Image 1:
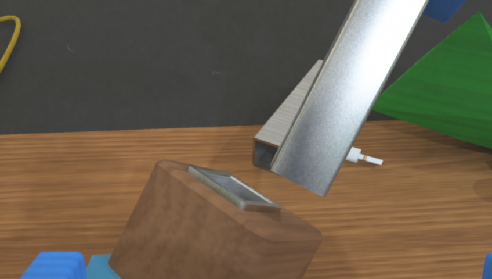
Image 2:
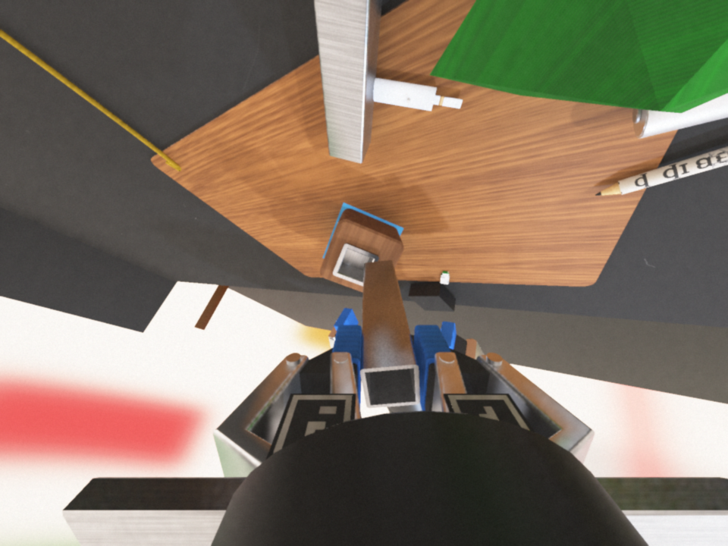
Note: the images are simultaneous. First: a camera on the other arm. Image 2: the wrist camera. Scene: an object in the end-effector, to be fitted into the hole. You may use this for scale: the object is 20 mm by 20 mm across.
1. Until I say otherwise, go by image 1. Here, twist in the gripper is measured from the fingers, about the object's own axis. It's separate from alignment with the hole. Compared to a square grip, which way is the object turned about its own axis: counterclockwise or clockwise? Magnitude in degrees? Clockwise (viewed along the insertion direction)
Counterclockwise, 7°
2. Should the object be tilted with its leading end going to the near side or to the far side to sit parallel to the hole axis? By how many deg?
0°
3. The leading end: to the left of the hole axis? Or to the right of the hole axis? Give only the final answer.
Right
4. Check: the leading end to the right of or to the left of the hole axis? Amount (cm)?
Right, 1.7 cm
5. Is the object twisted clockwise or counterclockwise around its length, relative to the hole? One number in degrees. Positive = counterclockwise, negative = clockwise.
30
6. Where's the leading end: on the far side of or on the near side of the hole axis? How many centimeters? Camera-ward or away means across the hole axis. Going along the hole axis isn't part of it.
Near side, 0.2 cm
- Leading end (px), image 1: [296, 179]
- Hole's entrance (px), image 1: [236, 186]
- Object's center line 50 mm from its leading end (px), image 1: [365, 47]
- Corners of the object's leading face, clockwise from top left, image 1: [270, 163], [319, 188], [325, 198], [269, 170]
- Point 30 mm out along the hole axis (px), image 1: [275, 110]
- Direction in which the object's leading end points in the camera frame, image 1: [-0.45, 0.89, 0.09]
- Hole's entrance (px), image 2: [355, 265]
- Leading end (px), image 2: [379, 274]
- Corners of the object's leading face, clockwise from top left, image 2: [363, 262], [392, 259], [395, 285], [367, 288]
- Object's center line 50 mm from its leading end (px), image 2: [384, 317]
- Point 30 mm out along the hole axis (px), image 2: [353, 285]
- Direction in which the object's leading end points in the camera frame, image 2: [0.00, -0.41, 0.91]
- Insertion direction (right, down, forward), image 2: [0.00, -0.41, 0.91]
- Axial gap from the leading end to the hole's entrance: 1.2 cm
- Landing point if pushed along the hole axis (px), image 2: [378, 267]
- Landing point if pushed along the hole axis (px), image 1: [280, 210]
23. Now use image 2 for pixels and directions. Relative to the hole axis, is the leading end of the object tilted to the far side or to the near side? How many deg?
0°
